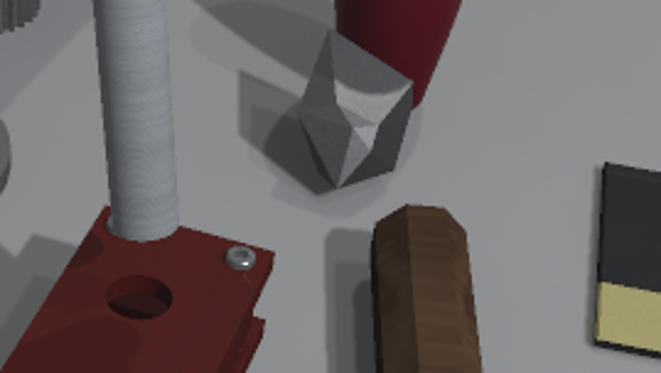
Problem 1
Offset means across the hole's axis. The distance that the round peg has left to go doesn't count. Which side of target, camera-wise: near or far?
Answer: Near.
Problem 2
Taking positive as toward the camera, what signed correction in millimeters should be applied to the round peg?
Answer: -1.9 mm
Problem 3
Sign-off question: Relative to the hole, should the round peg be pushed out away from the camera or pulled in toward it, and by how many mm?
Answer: Out away from the camera, 1.9 mm
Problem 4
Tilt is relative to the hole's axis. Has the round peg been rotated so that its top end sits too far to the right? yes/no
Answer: no
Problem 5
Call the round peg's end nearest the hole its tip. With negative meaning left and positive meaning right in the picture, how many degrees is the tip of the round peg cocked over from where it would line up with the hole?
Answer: 7°
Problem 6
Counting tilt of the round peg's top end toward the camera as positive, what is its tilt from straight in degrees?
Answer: -9°
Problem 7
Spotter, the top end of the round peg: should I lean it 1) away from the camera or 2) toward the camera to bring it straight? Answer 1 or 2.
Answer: 2
